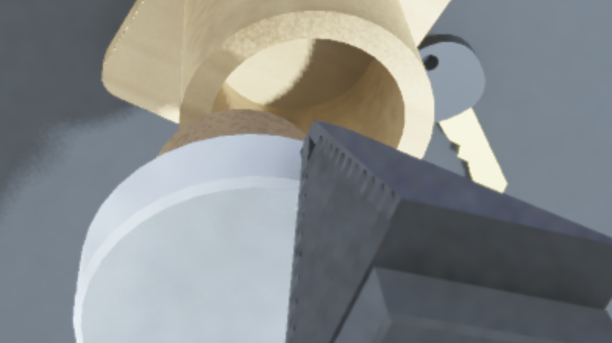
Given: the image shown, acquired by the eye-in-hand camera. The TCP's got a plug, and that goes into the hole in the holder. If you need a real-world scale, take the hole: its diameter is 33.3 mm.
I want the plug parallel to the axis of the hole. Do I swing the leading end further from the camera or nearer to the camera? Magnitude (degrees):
Nearer, 1°

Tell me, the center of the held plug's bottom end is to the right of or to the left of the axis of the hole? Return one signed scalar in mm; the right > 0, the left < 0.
-12.6

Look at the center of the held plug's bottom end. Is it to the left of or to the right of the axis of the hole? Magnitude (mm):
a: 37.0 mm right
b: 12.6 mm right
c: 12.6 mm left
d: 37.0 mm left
c

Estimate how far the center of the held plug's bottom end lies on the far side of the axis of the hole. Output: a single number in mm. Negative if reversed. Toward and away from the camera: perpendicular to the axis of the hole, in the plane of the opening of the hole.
4.6

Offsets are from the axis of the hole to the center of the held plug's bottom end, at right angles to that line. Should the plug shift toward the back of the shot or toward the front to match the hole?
Toward the front

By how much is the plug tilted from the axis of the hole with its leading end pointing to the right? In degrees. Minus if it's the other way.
-1
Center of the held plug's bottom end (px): [237, 180]
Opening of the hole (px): [308, 124]
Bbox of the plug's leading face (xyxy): [152, 109, 320, 247]
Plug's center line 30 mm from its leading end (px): [245, 310]
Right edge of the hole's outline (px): [405, 113]
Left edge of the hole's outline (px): [210, 135]
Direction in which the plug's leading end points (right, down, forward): [-0.16, -0.42, 0.89]
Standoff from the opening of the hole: 7.1 mm
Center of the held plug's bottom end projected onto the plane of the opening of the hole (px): [236, 155]
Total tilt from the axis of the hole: 1°
